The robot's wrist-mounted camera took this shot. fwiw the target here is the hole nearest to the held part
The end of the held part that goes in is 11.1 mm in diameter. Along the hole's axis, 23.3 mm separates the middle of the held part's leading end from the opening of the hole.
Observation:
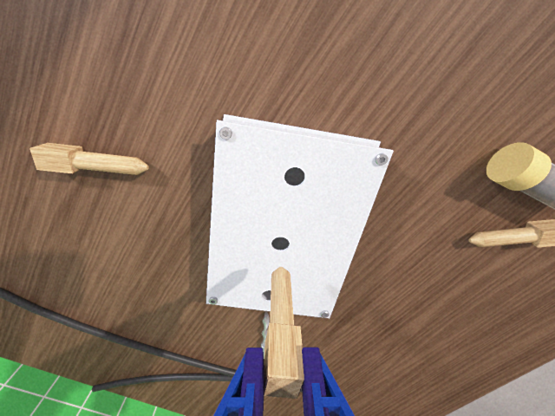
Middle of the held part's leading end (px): [280, 268]
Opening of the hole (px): [280, 244]
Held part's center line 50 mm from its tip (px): [282, 348]
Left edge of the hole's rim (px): [271, 244]
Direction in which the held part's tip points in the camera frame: [0.00, -0.46, 0.89]
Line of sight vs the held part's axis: 41°
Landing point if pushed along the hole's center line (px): [280, 244]
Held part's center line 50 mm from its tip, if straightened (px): [282, 348]

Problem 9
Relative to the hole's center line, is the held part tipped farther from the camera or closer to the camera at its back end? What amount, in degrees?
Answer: 0°
